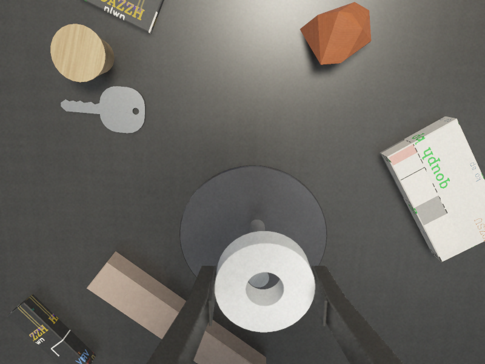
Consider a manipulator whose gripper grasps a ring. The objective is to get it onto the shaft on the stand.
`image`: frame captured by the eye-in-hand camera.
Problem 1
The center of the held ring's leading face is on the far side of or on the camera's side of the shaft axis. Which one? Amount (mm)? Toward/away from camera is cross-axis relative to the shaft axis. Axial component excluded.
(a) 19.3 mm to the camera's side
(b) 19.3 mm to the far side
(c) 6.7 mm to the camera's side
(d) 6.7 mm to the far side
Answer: a

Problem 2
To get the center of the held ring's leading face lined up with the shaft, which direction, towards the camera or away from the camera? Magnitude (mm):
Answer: 19.3 mm away

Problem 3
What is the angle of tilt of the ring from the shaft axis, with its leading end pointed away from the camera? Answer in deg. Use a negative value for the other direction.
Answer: 0

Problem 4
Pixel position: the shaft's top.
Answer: (258, 278)

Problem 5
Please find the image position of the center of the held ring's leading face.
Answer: (263, 273)

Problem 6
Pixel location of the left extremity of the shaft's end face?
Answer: (248, 278)

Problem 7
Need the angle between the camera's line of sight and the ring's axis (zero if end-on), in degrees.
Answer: 30

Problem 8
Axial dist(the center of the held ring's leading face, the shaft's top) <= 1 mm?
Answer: No

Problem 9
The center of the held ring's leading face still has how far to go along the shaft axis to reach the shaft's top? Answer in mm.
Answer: 30.5 mm

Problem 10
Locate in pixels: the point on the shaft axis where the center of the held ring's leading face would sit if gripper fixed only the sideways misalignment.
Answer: (259, 317)

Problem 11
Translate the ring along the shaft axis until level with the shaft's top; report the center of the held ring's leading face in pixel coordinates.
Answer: (261, 240)

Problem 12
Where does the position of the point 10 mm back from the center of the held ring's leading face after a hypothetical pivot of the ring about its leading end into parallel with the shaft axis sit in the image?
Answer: (263, 287)

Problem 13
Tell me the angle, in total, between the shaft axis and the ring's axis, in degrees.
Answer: 2
